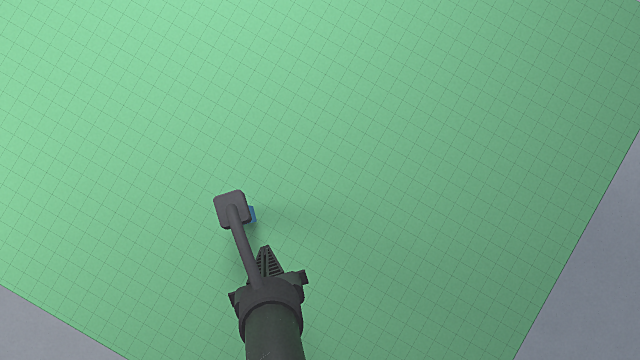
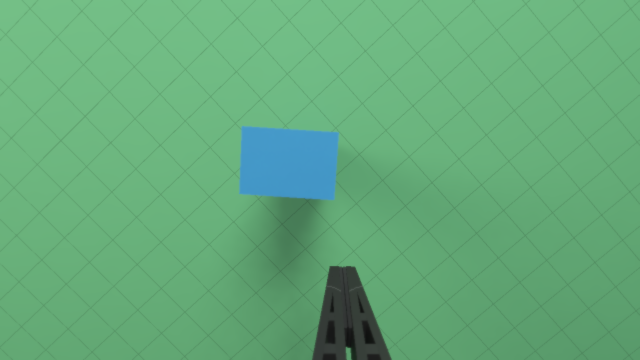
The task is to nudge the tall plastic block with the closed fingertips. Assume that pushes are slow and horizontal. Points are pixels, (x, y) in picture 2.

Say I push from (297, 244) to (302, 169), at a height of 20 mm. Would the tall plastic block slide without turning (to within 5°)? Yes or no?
Yes

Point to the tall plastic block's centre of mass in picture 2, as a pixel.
(299, 160)
